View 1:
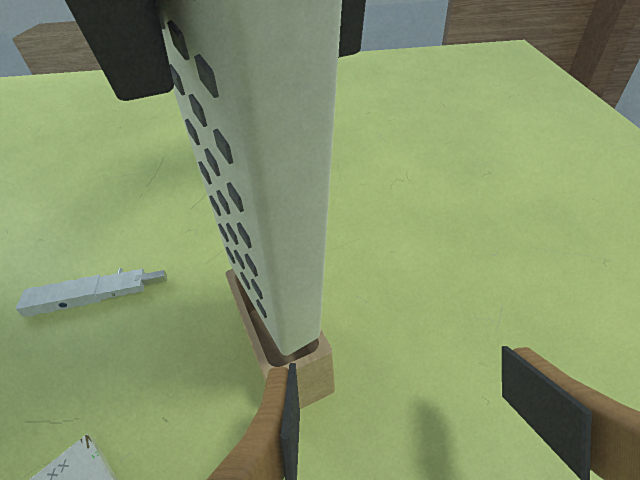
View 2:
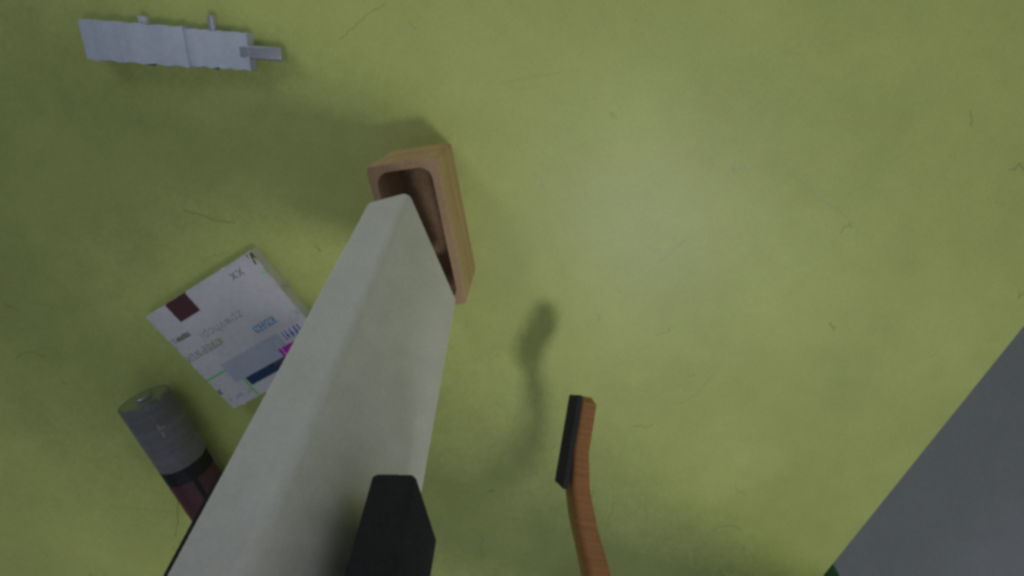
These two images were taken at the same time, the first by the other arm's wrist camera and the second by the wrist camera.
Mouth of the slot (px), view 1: (273, 306)
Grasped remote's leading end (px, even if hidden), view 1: (271, 295)
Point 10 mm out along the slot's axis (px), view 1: (269, 289)
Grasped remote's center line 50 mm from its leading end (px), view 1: (255, 198)
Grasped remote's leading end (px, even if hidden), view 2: (414, 255)
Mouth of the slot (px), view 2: (418, 239)
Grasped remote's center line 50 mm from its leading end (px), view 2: (379, 364)
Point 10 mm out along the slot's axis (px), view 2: (412, 249)
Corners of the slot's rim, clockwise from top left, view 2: (374, 173), (429, 165), (458, 298), (408, 304)
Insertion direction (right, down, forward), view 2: [0.04, -0.41, 0.91]
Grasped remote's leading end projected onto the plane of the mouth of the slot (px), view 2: (420, 245)
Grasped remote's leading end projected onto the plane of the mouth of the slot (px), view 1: (275, 311)
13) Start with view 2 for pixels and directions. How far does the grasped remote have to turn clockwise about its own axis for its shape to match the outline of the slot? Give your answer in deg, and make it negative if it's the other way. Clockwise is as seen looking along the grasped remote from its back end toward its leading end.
7
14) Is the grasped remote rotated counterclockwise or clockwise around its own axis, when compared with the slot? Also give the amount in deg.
Counterclockwise, 7 degrees
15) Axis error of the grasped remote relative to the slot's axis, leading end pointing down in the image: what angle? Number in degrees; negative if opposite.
-12
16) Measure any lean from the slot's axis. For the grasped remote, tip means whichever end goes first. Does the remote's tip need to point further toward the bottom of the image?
Yes
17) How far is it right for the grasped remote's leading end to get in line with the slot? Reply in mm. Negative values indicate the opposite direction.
-0.5
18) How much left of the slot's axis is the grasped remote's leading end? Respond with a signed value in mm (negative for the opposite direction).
-0.5
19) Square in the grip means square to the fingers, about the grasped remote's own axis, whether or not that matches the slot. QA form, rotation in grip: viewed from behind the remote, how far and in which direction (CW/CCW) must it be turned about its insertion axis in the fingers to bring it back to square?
13° CW
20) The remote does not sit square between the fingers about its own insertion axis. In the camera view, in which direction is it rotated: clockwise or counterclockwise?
Counterclockwise
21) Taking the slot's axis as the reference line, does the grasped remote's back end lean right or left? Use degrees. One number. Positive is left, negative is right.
-2
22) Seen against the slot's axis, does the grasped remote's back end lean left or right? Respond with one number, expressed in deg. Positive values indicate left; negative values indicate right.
-2
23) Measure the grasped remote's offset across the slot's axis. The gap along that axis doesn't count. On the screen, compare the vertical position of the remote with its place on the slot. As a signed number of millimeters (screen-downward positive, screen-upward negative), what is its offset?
+2.4 mm
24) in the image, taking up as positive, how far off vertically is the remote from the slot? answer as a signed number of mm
-2.4 mm
